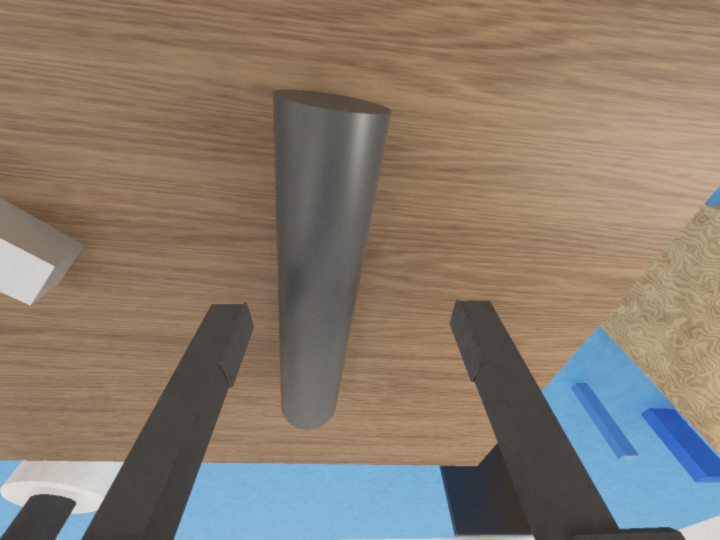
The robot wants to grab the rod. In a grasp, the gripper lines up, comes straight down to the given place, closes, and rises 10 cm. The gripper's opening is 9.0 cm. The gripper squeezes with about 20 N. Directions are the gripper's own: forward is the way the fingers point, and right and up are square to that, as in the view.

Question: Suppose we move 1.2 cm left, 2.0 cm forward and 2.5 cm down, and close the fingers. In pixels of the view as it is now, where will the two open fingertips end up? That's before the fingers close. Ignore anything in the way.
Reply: (248, 320) and (411, 318)

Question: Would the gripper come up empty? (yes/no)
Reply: no

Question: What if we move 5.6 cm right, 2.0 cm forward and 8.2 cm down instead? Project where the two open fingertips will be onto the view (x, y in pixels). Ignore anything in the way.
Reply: (369, 379) and (501, 376)

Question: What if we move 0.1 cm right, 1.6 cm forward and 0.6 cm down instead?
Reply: (264, 299) and (442, 297)
